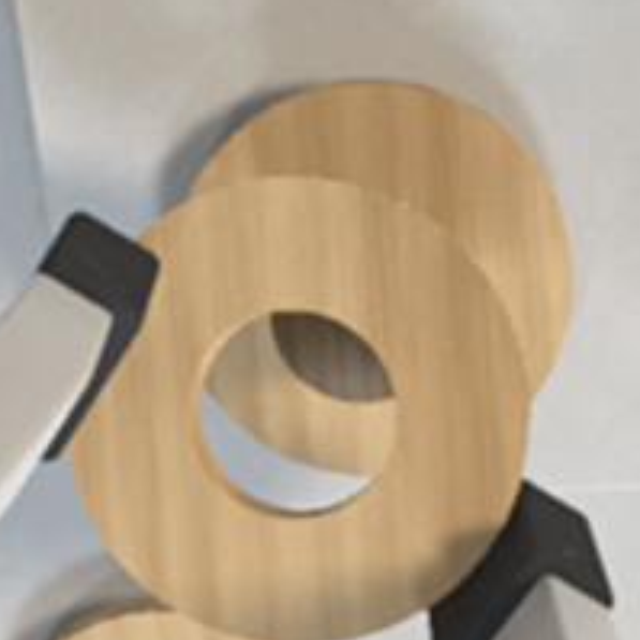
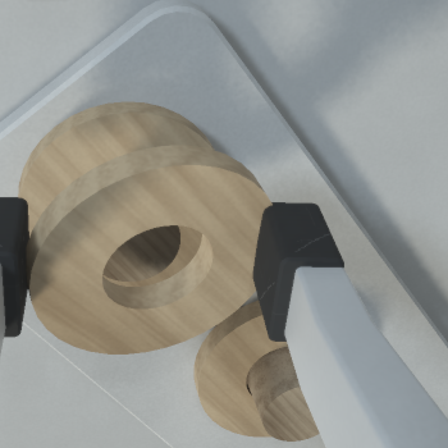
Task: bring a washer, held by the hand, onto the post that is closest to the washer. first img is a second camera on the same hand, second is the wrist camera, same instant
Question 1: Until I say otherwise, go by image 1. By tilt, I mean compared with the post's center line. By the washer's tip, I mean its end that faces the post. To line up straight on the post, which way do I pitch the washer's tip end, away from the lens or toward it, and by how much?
Toward the lens, 10°
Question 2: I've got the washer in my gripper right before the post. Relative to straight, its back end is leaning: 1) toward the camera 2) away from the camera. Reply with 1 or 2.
1
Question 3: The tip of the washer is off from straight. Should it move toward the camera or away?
toward
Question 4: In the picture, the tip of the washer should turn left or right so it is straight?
left
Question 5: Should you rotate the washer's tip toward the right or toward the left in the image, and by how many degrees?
Toward the left, 5°
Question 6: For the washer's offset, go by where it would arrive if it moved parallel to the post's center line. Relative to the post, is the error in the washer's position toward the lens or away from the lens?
Away from the lens
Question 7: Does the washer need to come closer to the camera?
Yes.
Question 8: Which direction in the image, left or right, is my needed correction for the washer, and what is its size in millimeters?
Right, 2.5 mm
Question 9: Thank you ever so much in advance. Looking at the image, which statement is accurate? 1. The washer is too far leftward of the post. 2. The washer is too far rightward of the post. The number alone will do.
1
